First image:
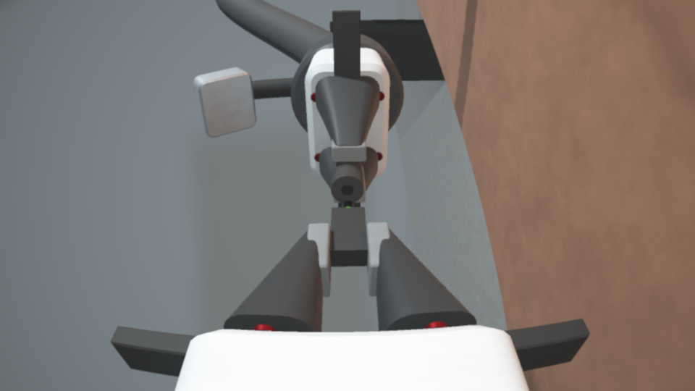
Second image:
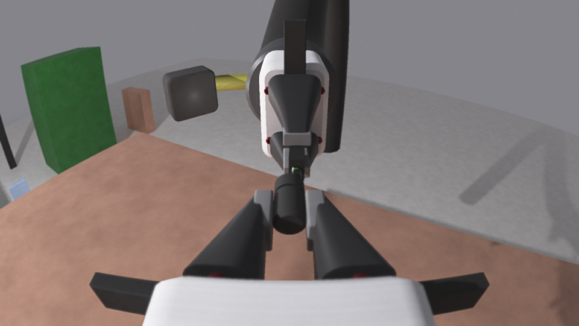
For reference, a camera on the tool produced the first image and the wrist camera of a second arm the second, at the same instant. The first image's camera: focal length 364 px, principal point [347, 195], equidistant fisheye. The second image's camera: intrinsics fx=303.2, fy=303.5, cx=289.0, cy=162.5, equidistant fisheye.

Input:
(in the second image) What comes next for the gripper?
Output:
Tilt the gripped component's tail end 2.0° left, pivoting on its tip. Shift the gripped component 2.9 mm left. Then push it straight in.
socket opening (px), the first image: [347, 190]
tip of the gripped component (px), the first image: [348, 205]
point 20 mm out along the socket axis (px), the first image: [347, 223]
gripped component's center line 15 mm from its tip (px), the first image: [348, 232]
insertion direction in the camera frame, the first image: [-0.01, -0.55, 0.84]
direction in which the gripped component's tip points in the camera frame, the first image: [-0.01, -0.58, 0.82]
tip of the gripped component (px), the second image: [296, 178]
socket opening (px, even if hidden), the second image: [289, 185]
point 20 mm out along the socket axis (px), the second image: [289, 160]
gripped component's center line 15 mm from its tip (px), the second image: [296, 160]
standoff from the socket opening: 5.5 mm
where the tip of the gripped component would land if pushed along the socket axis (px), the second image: [296, 185]
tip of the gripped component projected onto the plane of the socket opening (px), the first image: [347, 196]
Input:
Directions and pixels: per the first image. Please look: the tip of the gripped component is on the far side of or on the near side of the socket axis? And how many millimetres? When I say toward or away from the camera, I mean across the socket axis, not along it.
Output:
far side, 2.9 mm
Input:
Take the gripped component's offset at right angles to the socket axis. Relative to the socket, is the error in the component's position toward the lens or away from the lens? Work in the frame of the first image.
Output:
Away from the lens
